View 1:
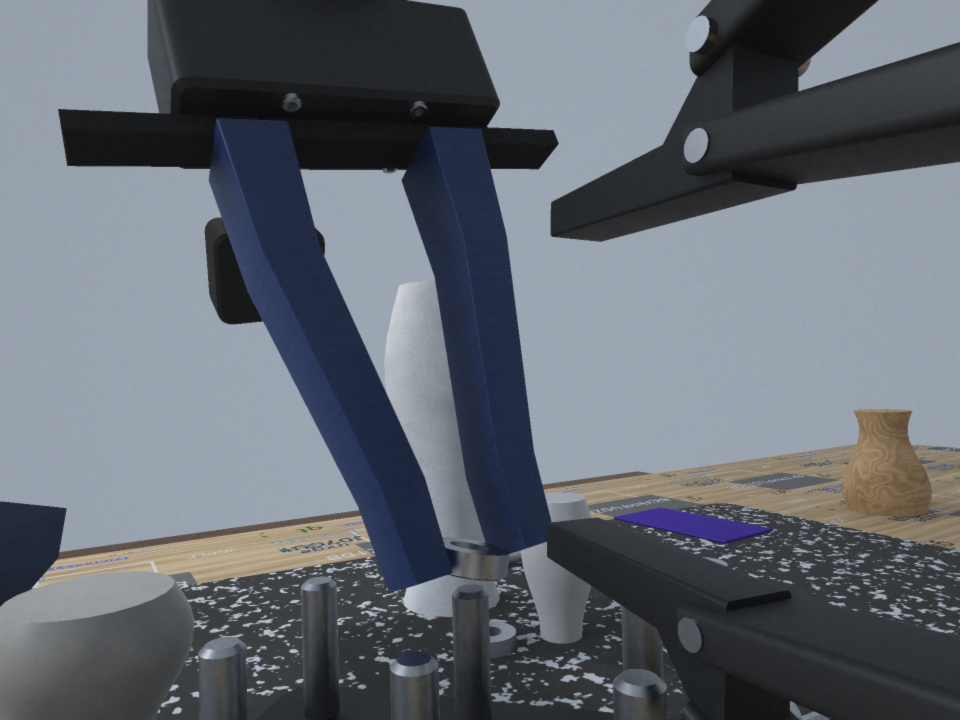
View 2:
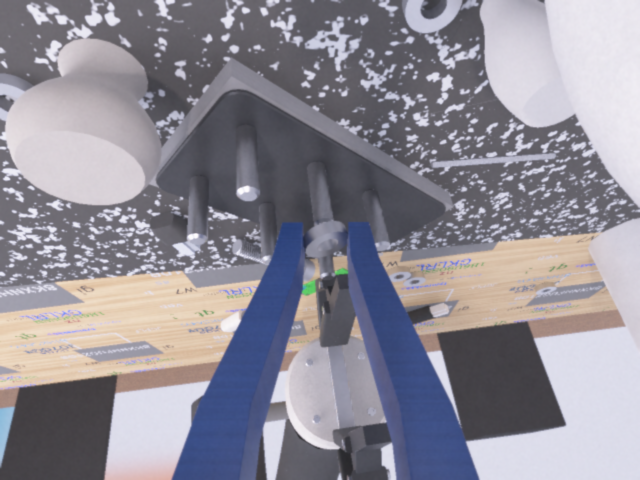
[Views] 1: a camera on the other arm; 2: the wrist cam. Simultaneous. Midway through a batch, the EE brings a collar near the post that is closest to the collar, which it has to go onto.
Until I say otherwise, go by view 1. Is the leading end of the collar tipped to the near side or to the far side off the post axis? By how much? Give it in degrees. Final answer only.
5° to the near side
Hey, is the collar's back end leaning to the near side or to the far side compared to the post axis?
far side
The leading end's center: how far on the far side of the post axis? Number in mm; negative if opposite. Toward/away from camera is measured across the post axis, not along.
-0.1
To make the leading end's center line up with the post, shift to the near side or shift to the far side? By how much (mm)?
0.1 mm to the far side
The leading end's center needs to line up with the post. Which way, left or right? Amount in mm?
1.0 mm right
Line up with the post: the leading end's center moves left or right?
right
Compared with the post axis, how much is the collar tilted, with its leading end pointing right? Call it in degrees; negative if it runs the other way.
-11
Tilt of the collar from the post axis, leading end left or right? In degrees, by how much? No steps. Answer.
11° left
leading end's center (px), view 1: (465, 570)
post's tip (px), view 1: (470, 588)
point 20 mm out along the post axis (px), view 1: (467, 499)
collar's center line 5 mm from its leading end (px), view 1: (468, 547)
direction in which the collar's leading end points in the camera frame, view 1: [-0.16, 0.98, -0.11]
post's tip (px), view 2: (324, 225)
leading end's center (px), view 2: (323, 234)
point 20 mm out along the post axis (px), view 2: (330, 268)
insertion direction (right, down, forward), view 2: [-0.12, -0.86, 0.49]
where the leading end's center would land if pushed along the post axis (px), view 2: (322, 225)
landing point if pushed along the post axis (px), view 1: (465, 588)
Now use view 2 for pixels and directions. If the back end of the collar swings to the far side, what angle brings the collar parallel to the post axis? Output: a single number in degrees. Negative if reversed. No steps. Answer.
-1
